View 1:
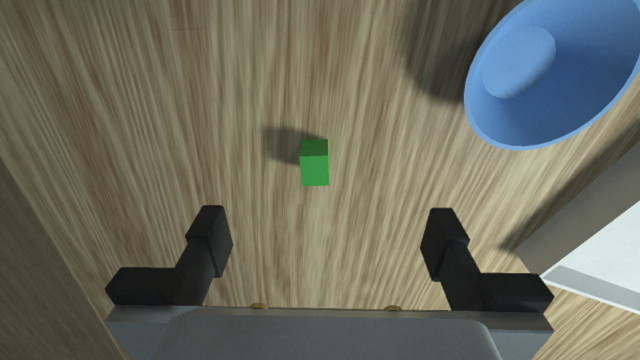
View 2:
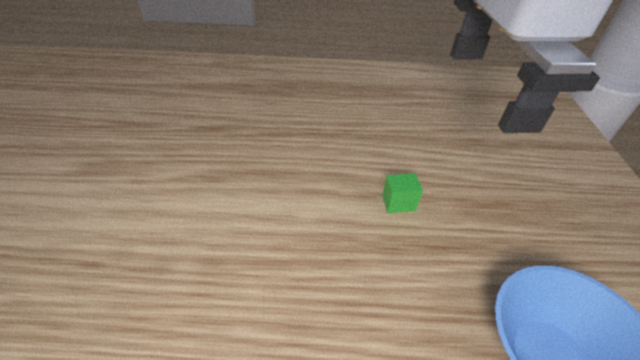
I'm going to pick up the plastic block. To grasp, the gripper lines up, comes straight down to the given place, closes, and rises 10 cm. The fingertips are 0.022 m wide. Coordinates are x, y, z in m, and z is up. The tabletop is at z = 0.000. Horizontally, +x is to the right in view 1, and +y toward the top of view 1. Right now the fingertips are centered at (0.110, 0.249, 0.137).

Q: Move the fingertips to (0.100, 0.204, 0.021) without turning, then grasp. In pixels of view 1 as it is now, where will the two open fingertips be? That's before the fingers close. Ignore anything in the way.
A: (266, 173) and (364, 173)

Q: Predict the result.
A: It's held firmly, and lifts cleanly.
